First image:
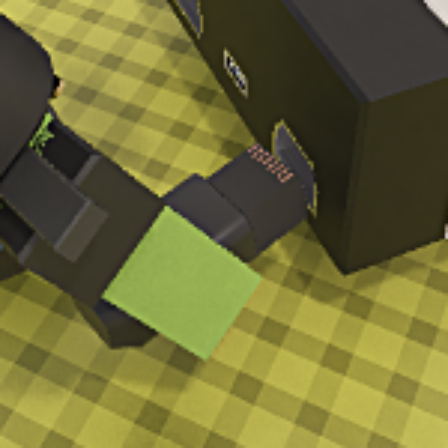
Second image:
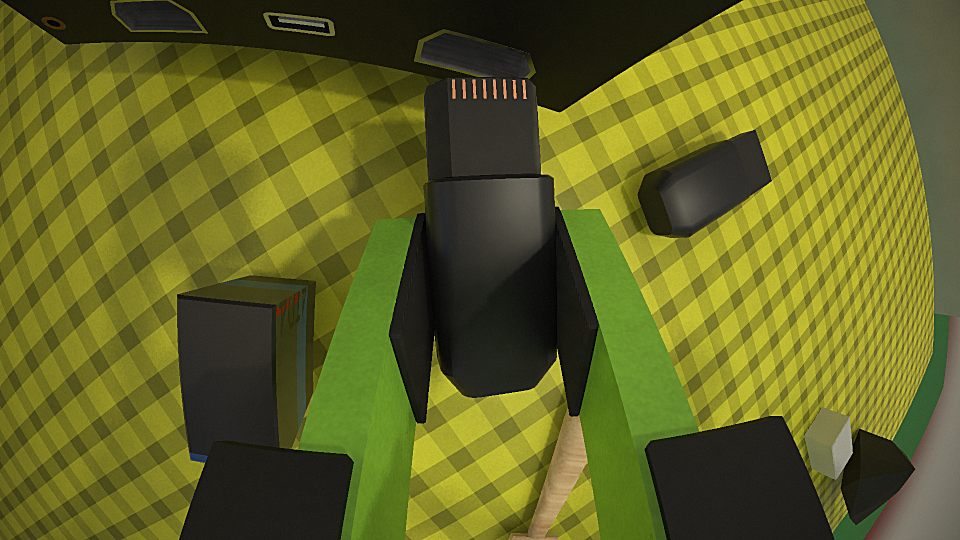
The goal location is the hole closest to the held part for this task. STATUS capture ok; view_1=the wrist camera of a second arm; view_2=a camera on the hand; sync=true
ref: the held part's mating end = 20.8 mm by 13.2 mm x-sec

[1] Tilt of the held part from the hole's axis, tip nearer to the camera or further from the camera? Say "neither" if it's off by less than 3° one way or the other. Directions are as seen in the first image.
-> Further
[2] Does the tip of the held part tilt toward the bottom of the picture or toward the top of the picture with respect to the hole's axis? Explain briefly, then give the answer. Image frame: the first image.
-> Tip at (278, 174)
50 mm back along its center line: (120, 293)
If it were straight, that would be at (92, 237)
The difference has a component of 61.3 px toward the bottom of the picture
At about 4.41 px/mm, that's 61.3 / 4.41 = 13.9 mm
Its rear end leans asin(13.9 / 50) = 16° that way, so its tip points toward the top of the picture
Final answer: Up
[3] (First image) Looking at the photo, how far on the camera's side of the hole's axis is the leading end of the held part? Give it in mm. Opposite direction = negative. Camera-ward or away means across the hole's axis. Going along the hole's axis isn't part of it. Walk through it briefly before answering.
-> The first image: tip at (278, 174), hole at (294, 162)
The second image: tip at (481, 86), hole at (476, 58)
Let g be the gap along the axis, d the offset away from the first image's camera, and s the offset downward in the first image
s ≈ 1.6 mm
In the first image it looks 4.9 mm out along the axis: 0.94 g + 0.35 d = 4.9
In the second image it looks 2.0 mm across the axis (right is positive): -0.71 d + 0.71 s = 2.0
Solving: g = 5.7 mm, d = -1.2 mm
Final answer: 1.2
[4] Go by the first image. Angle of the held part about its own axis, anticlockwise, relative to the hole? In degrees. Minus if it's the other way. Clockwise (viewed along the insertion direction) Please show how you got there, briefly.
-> Across its tip, its midline runs from (251, 151) to (307, 199)
Matched to the hole, that would run from (251, 150) to (307, 200)
So it's rolled about 2° anticlockwise
Final answer: 2
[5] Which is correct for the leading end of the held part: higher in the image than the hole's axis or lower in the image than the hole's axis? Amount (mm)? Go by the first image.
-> Lower, 1.6 mm
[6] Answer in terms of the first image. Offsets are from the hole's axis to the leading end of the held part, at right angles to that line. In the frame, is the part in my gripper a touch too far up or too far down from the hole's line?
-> down
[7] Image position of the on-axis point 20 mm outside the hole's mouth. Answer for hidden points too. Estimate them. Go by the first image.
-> (223, 186)
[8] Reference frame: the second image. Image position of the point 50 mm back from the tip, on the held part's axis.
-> (494, 342)
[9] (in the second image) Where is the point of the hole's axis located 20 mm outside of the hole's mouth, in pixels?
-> (456, 154)
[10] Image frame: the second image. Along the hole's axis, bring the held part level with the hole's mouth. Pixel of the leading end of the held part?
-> (486, 61)
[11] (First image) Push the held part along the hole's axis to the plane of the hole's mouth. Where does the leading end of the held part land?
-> (298, 168)
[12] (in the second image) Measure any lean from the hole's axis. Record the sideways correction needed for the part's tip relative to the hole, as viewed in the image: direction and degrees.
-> Right, 14°
